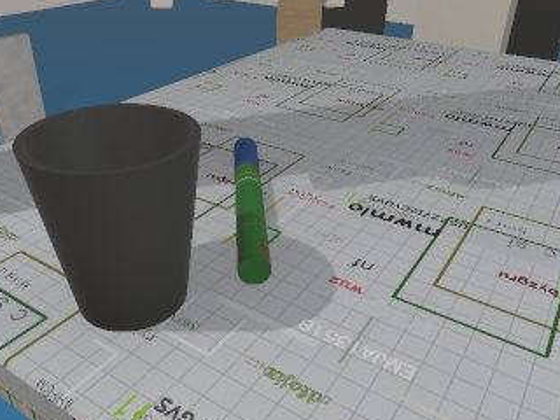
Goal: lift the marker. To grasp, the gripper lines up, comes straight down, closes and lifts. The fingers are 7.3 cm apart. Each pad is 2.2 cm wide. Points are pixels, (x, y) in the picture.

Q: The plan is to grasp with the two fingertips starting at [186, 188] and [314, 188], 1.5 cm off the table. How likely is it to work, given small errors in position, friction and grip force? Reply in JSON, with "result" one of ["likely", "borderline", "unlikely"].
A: {"result": "unlikely"}
